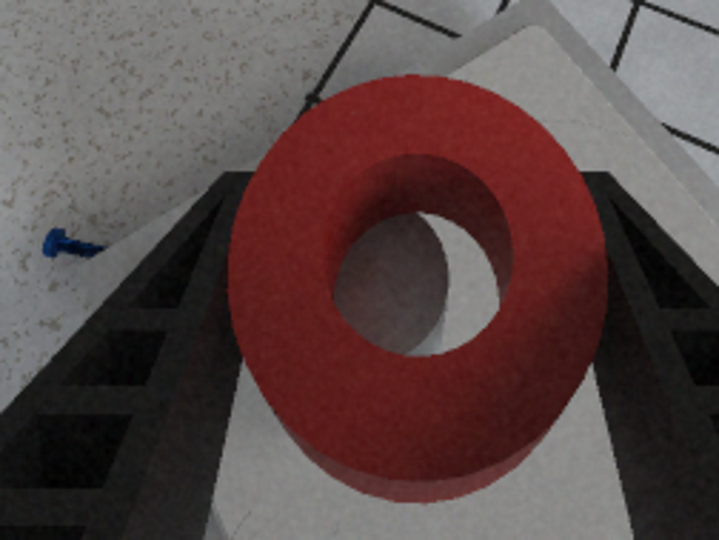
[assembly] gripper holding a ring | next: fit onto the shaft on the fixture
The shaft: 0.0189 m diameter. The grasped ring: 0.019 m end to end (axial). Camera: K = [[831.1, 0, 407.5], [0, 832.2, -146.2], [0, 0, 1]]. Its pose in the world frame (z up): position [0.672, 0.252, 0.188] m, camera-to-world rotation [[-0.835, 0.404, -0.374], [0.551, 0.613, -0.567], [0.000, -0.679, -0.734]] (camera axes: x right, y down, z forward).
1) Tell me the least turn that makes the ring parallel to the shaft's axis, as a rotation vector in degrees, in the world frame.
[0, 0, 0]
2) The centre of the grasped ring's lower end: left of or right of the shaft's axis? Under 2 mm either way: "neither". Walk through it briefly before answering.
Lower end at x=416, y=297, shaft at x=373, y=275
Gap along the axis ≈ 0.1 mm
Pushed straight on, it lands at x=416, y=298
Its miss has a component of 42.1 px right
Scale that way ≈ 8.13 px/mm
Offset = 42.1 / 8.13 = 5.2 mm
So: right
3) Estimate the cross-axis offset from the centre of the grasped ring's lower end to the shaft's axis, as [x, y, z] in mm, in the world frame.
[3.0, -5.0, 0.0]
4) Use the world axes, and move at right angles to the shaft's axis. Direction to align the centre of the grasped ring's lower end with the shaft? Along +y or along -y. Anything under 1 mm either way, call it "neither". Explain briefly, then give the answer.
Move right ≈ -5.2 mm, along [-0.86, 0.50, 0.00]
Move farther from the camera ≈ 2.8 mm, along [-0.50, -0.86, 0.00]
y: -5.2 × 0.5 + 2.8 × -0.86 = -5.0 mm
So: -y
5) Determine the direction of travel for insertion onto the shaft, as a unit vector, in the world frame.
[0.00, 0.00, -1.00]
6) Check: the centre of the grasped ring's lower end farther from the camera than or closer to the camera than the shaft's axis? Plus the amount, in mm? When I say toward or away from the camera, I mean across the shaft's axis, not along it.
closer, 2.8 mm
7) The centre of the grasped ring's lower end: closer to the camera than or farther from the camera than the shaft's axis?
closer
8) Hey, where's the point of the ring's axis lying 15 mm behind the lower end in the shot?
x=417, y=258
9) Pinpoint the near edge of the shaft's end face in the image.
x=375, y=362
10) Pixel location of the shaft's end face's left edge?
x=297, y=280
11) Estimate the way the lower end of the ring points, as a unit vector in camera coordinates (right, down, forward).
[0.00, 0.68, 0.73]
